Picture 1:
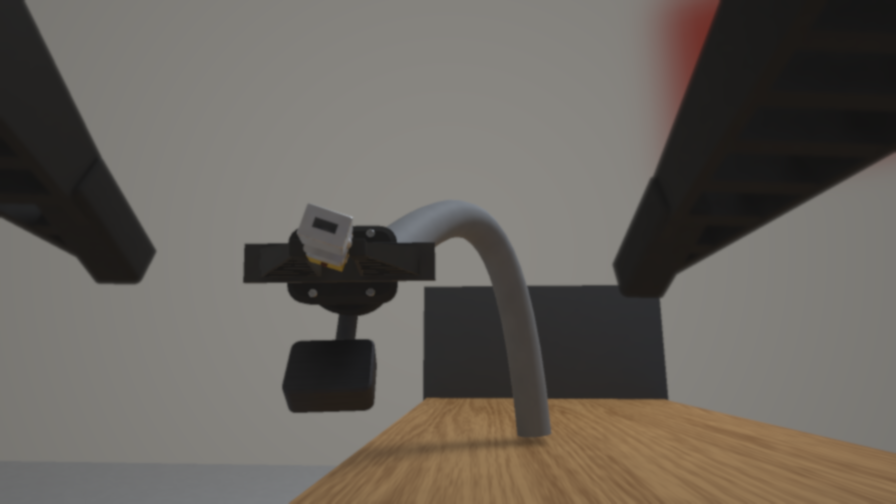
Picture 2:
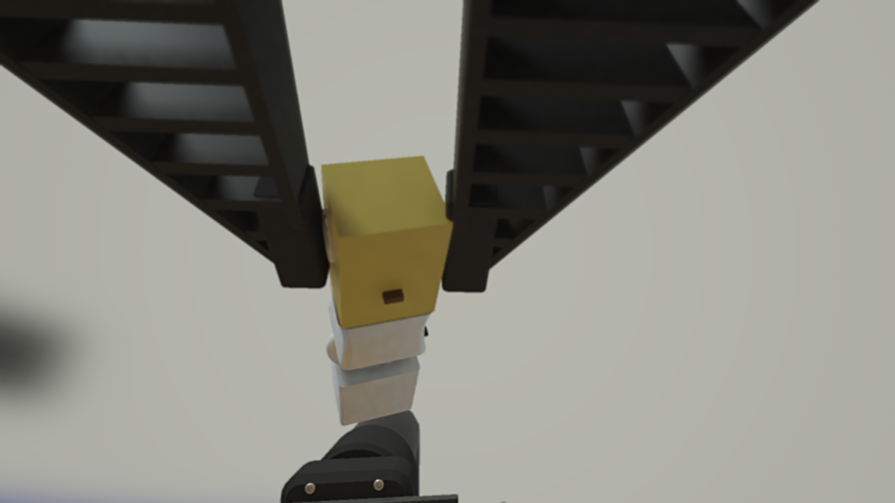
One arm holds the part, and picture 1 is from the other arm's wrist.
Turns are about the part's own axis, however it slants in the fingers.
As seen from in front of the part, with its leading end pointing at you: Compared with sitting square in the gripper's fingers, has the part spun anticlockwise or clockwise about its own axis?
Clockwise
